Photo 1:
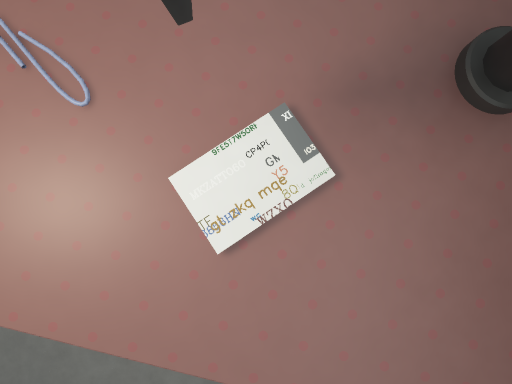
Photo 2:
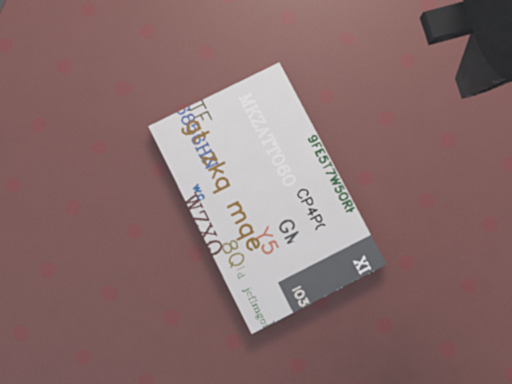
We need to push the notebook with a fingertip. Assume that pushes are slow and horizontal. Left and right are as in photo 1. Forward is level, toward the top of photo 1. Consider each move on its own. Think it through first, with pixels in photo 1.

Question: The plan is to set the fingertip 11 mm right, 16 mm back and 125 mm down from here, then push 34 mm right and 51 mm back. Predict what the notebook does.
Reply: Center of mass: (251, 177)
Path: (220, 109) to (252, 157)
Looking along the push, its line passes 12 mm left of the center of mass.
Pushing on the left turns it clockwise.
Answer: It slides, and turns clockwise by about 15° (seen from above).

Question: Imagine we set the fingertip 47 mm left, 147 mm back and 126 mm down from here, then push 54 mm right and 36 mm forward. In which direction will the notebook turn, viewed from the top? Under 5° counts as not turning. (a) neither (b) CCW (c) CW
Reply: Center of mass: (251, 177)
Path: (163, 235) to (216, 199)
Looking along the push, its line passes 1 mm left of the center of mass.
That leaves almost no lever to turn it.
Answer: a
